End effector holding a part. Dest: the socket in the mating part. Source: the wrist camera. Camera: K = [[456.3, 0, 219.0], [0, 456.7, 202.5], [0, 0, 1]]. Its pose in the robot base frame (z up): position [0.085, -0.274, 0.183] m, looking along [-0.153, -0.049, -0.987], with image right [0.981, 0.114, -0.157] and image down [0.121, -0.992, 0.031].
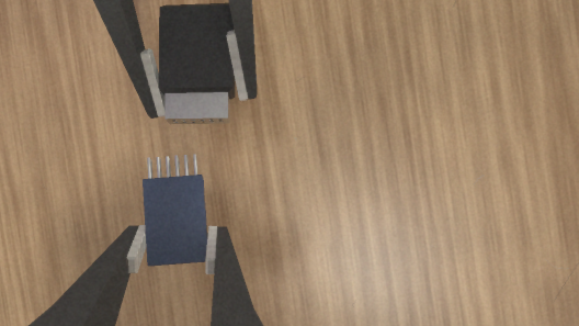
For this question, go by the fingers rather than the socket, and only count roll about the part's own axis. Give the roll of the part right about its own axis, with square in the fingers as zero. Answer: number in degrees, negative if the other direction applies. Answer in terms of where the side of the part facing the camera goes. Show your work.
Across its tip, its midline runs from (149, 158) to (195, 155)
Square in the fingers, that would run from (149, 158) to (195, 155)
So it's rolled about 0°
Answer: 0
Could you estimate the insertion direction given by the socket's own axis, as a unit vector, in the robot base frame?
[-0.12, 0.99, -0.07]
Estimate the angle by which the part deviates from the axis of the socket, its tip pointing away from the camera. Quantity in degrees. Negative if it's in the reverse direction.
4
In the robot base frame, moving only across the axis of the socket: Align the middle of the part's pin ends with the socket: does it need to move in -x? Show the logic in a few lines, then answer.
Move right ≈ 7.0 mm, along [0.97, 0.10, -0.23]
Move away from the camera ≈ -1.3 mm, along [-0.22, -0.10, -0.97]
x: 7.0 × 0.97 + -1.3 × -0.22 = 7.1 mm
Answer: No
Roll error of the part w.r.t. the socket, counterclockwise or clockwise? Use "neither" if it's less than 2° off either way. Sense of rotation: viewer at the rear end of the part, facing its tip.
Clockwise
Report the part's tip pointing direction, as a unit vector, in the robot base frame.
[-0.21, 0.97, -0.12]
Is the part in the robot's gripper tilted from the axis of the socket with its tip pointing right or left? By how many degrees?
4° left
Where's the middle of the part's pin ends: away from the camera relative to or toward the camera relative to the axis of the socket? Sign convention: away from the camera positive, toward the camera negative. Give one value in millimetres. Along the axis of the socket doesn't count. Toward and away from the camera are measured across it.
1.3
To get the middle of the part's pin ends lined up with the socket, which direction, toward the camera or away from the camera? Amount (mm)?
1.3 mm toward
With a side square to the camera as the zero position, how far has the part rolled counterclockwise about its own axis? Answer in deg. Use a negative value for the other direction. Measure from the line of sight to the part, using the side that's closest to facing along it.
6
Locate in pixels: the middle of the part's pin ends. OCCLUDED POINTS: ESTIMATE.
(172, 157)
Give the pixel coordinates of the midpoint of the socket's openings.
(197, 121)
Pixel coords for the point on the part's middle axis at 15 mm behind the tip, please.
(175, 210)
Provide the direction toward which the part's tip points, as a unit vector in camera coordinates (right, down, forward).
[-0.08, -0.99, 0.11]
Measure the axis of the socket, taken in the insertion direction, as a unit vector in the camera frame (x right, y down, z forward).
[0.00, -1.00, 0.04]
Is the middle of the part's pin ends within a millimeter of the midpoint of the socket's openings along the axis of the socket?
No
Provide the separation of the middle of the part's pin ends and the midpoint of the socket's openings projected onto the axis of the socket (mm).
9.9
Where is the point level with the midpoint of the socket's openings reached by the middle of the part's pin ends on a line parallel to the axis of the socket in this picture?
(172, 121)
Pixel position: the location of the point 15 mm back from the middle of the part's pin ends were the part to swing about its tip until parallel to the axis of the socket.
(171, 211)
